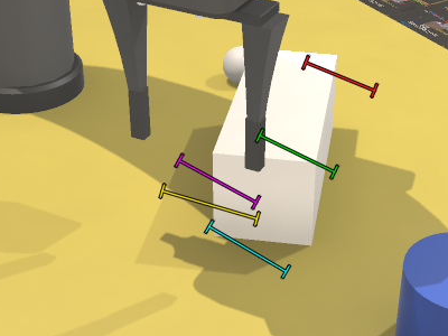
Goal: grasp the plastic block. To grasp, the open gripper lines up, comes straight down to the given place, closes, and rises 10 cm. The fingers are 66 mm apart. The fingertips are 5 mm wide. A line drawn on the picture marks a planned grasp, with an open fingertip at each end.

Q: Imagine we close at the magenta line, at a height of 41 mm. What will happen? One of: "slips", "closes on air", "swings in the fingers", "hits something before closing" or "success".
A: slips
